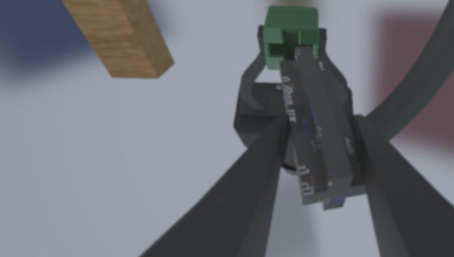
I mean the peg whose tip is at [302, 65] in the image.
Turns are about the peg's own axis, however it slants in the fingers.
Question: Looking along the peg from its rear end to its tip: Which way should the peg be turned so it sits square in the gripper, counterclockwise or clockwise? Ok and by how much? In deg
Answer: 5.3 degrees counterclockwise
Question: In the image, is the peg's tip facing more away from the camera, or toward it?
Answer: Away
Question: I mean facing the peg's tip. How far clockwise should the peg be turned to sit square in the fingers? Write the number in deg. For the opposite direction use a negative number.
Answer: 5.3
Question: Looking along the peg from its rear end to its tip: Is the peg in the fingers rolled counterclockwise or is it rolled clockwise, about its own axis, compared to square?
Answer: Clockwise
